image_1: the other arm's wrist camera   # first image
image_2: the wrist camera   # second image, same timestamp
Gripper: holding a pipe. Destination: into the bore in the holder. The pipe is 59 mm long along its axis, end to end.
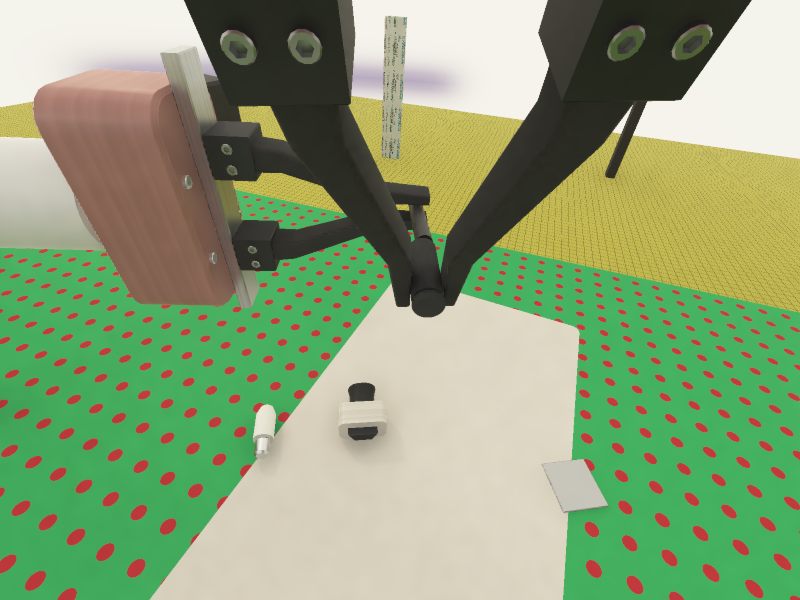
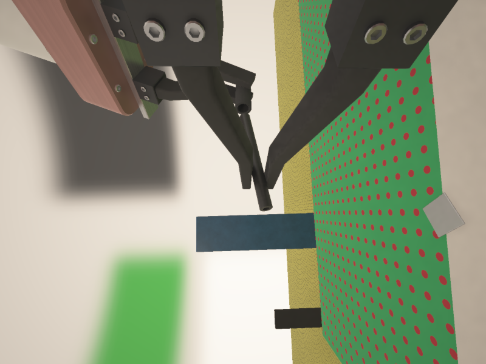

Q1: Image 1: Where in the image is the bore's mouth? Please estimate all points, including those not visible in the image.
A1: (421, 250)
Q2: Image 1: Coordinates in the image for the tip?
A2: (424, 243)
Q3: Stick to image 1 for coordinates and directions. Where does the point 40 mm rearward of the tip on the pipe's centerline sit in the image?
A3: (416, 208)
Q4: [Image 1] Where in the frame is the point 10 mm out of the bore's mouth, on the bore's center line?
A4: (419, 234)
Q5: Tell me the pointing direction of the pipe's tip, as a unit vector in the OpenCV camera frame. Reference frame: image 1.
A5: [0.04, 0.52, -0.85]
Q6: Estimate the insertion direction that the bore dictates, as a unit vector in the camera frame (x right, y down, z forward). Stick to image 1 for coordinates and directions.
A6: [0.03, 0.66, -0.75]
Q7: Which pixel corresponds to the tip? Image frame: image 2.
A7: (244, 117)
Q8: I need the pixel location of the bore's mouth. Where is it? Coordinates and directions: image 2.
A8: (243, 108)
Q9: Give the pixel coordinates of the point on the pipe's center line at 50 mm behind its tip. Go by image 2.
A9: (262, 191)
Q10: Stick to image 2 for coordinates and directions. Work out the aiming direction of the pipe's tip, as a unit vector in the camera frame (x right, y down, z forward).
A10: [-0.17, -0.86, 0.47]
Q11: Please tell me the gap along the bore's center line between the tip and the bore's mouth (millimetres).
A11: 5.5 mm
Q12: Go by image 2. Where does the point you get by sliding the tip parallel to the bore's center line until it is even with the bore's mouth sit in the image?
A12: (244, 110)
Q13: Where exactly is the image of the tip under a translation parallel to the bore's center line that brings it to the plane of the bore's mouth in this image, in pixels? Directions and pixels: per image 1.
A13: (425, 252)
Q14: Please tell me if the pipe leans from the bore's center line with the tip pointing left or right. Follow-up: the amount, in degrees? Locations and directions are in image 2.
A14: Left, 10 deg
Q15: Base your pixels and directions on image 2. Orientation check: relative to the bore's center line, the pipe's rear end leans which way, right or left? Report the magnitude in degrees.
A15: Right, 10 deg
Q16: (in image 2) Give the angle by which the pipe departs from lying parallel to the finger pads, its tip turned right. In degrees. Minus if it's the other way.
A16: -10
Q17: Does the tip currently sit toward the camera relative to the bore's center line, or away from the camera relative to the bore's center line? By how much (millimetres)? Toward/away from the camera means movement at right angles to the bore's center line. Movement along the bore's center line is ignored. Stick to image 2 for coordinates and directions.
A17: Away, 1.5 mm
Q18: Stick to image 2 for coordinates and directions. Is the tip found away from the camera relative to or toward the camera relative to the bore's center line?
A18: Away
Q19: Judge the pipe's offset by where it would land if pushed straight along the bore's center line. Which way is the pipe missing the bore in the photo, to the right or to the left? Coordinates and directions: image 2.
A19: It's missing it to the right.
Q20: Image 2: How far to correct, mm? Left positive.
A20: 0.7 mm
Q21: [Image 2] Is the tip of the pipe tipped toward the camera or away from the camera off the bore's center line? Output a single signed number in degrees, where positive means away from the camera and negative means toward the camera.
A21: 0
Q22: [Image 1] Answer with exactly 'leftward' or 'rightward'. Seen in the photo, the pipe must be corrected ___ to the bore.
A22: leftward
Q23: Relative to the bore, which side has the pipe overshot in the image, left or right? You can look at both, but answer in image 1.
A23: Right
